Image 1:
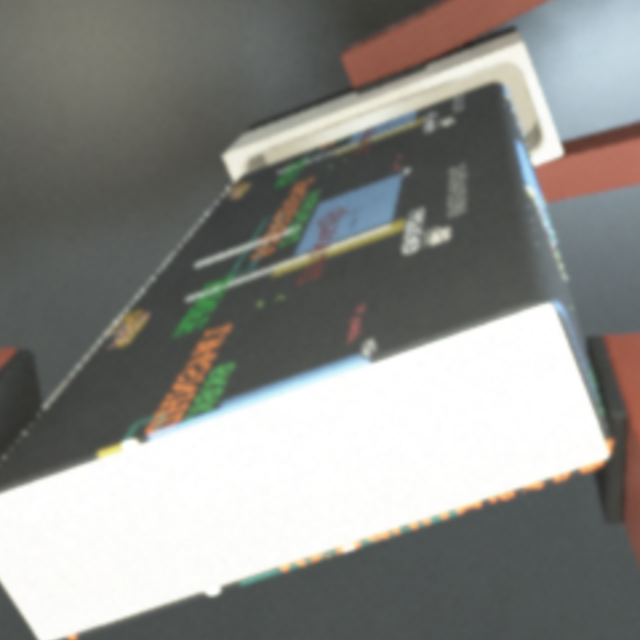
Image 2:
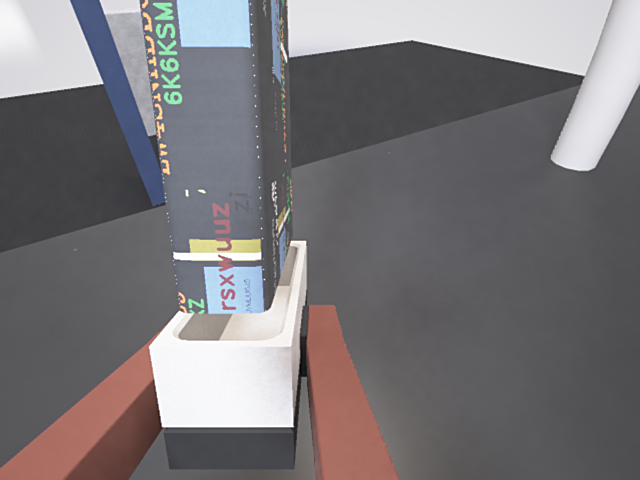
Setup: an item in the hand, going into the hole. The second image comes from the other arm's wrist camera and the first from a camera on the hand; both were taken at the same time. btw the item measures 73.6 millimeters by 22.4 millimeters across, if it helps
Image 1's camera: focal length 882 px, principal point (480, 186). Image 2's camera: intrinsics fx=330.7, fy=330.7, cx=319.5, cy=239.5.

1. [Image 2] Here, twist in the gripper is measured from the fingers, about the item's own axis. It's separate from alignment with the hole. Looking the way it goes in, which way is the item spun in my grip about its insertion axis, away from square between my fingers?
Counterclockwise
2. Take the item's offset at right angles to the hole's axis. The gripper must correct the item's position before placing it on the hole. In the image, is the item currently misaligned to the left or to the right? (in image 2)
To the left
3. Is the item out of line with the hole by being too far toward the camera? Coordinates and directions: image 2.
No
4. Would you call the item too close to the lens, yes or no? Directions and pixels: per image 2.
No
